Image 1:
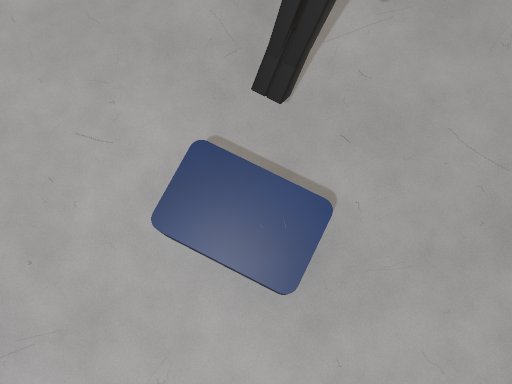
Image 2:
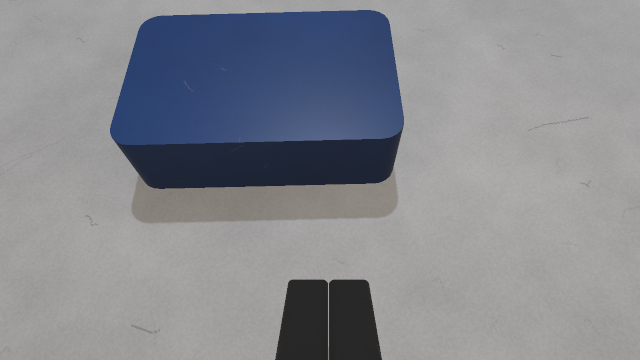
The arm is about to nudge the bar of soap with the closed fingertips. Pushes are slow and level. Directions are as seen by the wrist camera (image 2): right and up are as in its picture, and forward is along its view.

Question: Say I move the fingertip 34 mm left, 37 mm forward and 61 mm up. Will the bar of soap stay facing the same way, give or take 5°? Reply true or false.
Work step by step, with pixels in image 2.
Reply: The push goes from (328, 316) to (223, 94).
In image 2, it goes mostly up.
The center of mass is at (265, 97).
The push's line passes left of the center of mass.
Pushing up, left of the center of mass, turns it clockwise.
Answer: false
